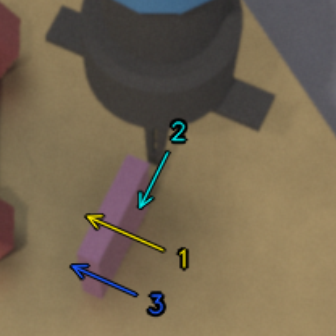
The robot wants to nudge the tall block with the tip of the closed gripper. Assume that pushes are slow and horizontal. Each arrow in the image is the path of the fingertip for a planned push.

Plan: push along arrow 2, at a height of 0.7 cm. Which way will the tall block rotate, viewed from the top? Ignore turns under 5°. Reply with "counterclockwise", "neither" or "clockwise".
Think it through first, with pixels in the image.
The push goes from (167, 152) to (140, 206).
In the image, it goes mostly down.
The center of mass is at (114, 229). Projected to the push's height, it's at (115, 246).
The push's line passes through the center of mass.
Pushing down, through the center of mass, slides it with almost no turn.
Answer: neither
